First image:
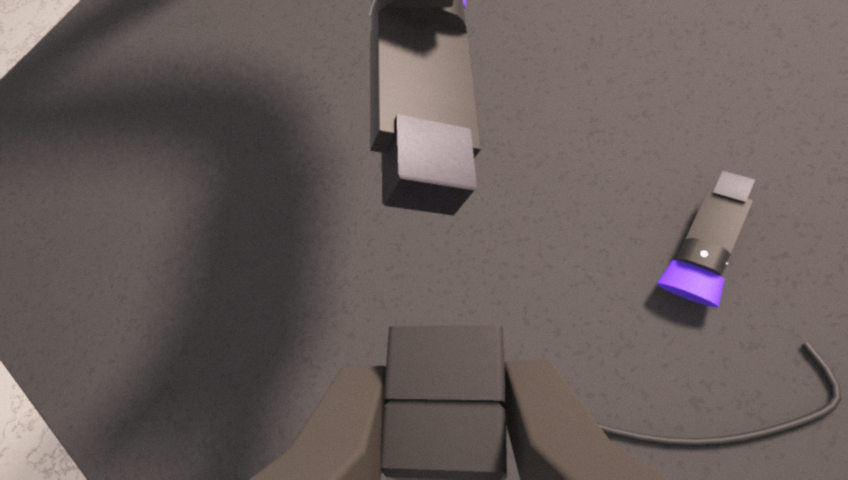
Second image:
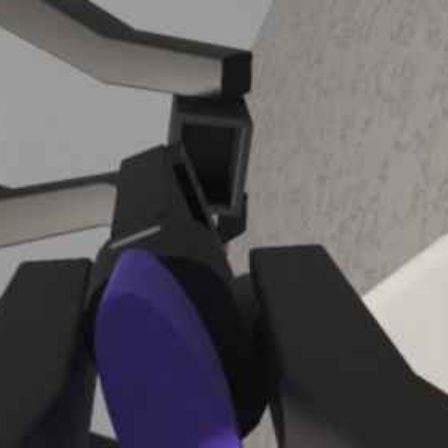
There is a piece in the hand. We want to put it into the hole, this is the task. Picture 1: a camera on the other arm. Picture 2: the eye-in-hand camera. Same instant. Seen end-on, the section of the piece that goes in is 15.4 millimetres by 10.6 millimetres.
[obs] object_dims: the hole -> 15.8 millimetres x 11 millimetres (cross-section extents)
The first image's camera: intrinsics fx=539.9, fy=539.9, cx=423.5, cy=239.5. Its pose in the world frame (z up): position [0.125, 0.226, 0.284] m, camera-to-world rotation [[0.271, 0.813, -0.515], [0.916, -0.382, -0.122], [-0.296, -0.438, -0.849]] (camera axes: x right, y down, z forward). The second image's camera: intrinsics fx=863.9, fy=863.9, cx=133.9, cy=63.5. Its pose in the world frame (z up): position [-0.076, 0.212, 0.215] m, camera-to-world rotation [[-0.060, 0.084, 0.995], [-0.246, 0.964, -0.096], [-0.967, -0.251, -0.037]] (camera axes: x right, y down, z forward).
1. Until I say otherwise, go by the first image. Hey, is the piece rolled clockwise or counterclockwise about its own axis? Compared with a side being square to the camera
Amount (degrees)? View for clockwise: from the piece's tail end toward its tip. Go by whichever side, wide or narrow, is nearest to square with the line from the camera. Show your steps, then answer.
Across its tip, its midline runs from [392, 192] to [463, 203]
Square to the camera, that would run from [390, 200] to [467, 196]
So it's rolled about 22° counterclockwise
Answer: Counterclockwise, 22°
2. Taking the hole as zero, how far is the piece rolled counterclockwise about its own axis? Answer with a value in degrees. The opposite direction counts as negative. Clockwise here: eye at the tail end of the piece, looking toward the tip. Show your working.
Across its tip, its midline runs from [392, 192] to [463, 203]
Matched to the hole, that would run from [391, 202] to [466, 193]
So it's rolled about 29° counterclockwise
Answer: 29
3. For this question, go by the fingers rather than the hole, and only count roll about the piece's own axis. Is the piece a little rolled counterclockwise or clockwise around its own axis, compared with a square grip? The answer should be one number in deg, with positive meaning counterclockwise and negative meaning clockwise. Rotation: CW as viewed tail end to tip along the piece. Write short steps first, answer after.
Across its tip, its midline runs from [392, 192] to [463, 203]
Square in the fingers, that would run from [390, 199] to [466, 197]
So it's rolled about 18° counterclockwise
Answer: 18
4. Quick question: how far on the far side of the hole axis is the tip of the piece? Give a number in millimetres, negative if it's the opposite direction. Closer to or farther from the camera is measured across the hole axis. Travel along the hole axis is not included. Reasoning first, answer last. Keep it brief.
The first image: tip at [428, 198], hole at [449, 337]
The second image: tip at [168, 193], hole at [208, 165]
Let g be the gap along the axis, d the offset away from the first image's camera, and s the offset to the right in the first image
s ≈ -4.6 mm
In the first image it looks 26.1 mm out along the axis: 0.96 g - 0.27 d - 0.01 s = 26.1
In the second image it looks -7.1 mm across the axis (right is positive): 0.99 d - 0.12 s = -7.1
Solving: g = 25.0 mm, d = -7.7 mm
Answer: -7.7
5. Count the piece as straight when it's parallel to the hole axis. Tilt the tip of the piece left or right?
Left
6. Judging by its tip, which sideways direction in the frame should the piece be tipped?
Left
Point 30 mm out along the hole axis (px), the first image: [451, 196]
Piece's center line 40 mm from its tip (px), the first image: [419, 45]
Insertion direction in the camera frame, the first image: [-0.04, 0.90, -0.44]
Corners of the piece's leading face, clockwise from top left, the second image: [122, 164], [180, 141], [213, 222], [156, 244]
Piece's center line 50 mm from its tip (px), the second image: [174, 332]
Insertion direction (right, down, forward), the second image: [0.03, -0.23, 0.97]
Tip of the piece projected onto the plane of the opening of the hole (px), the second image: [167, 144]
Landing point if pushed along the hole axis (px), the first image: [423, 324]
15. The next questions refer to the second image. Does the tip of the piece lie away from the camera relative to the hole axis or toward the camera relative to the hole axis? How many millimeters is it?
Toward, 5.0 mm
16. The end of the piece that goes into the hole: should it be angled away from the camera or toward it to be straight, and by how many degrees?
Toward the camera, 5°
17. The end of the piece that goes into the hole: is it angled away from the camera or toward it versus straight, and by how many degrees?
Away from the camera, 5°
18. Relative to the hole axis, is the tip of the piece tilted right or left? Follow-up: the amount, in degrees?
Left, 1°
